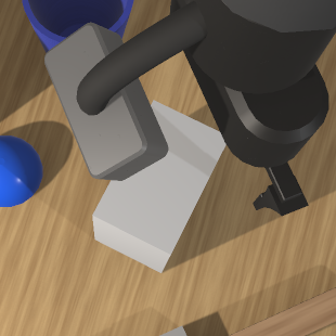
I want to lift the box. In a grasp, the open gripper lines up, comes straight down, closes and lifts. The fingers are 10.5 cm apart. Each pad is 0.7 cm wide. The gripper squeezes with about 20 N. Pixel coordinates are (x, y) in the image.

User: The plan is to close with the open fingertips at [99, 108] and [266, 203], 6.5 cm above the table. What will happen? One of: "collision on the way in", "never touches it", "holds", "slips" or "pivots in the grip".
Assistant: holds
